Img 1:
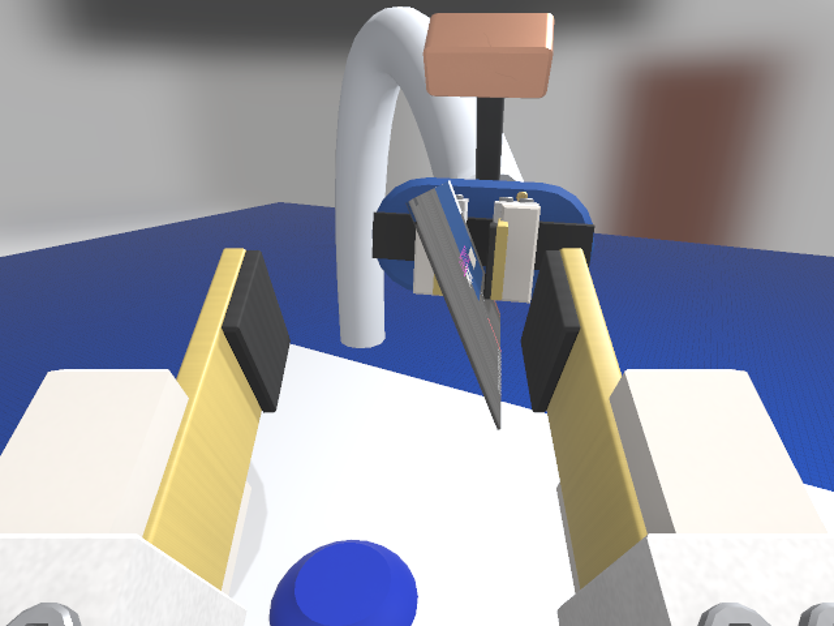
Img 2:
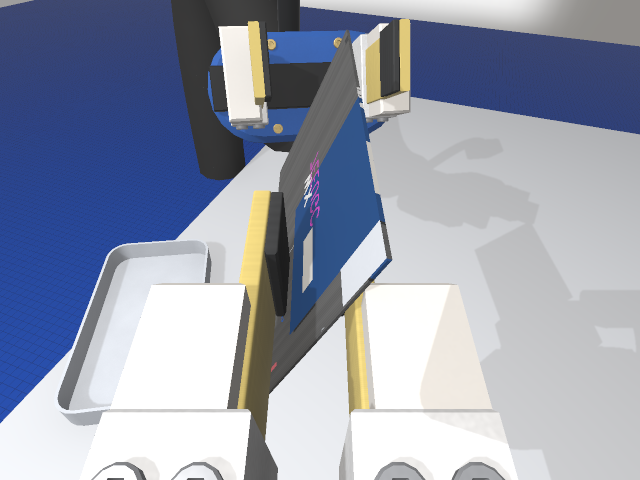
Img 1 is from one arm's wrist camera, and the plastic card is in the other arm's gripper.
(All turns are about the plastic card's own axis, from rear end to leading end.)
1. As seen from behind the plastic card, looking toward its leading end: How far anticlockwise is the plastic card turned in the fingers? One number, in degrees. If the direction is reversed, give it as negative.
-25

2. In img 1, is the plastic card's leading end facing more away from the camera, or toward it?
Toward
